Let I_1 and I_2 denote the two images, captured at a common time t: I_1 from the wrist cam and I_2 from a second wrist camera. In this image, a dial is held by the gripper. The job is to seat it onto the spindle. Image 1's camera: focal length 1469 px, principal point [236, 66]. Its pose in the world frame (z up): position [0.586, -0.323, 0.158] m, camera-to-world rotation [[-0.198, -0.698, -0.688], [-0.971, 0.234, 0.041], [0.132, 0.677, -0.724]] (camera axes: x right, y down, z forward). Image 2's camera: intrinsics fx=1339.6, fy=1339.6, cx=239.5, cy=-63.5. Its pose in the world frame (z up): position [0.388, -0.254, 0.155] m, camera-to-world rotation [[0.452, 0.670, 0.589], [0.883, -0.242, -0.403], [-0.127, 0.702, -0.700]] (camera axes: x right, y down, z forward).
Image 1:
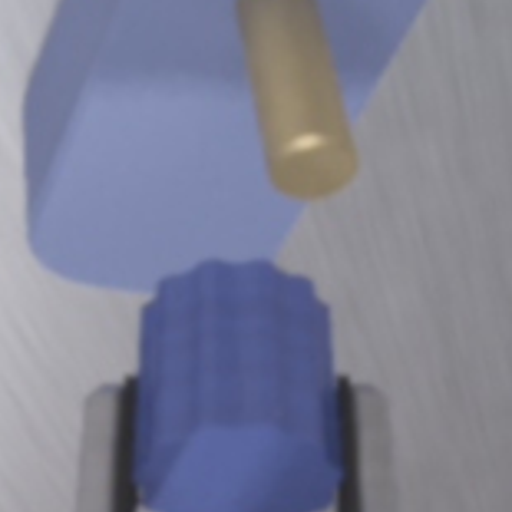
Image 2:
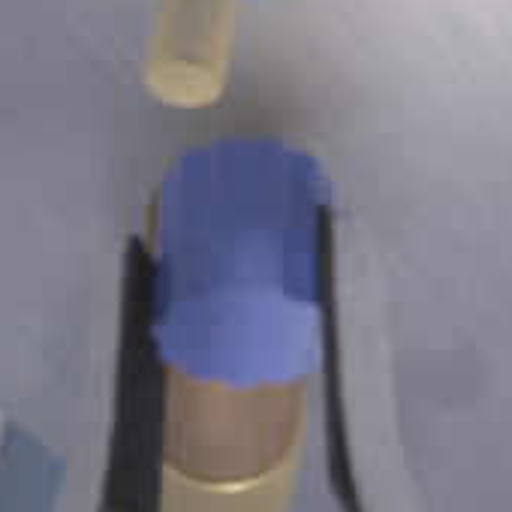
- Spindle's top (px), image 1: [314, 172]
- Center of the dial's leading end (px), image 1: [234, 318]
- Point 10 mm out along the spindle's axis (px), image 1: [333, 253]
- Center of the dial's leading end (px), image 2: [246, 189]
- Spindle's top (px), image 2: [182, 84]
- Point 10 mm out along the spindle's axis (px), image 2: [166, 160]
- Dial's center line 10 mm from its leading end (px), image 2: [245, 277]
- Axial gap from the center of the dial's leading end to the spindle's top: 15.0 mm
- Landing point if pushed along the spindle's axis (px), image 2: [264, 70]
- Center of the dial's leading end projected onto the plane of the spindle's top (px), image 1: [214, 191]

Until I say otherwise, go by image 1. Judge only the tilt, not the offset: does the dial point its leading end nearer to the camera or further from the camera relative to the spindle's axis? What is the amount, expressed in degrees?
1 degree further

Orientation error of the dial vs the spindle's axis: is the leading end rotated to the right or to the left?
Right
